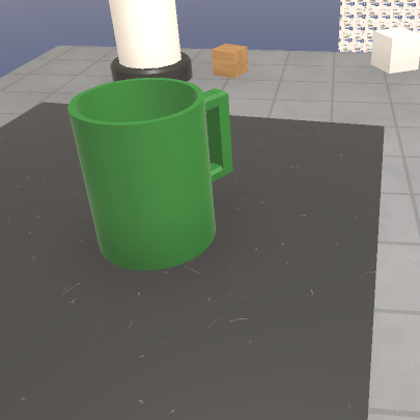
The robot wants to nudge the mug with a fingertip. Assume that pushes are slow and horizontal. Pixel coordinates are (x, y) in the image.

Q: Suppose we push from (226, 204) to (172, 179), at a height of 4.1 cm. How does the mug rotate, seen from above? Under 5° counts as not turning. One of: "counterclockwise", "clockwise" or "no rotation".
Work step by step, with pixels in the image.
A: In the image, it goes mostly left.
The center of mass is at (158, 175).
The push's line passes through the center of mass.
Pushing left, through the center of mass, slides it with almost no turn.
Answer: no rotation
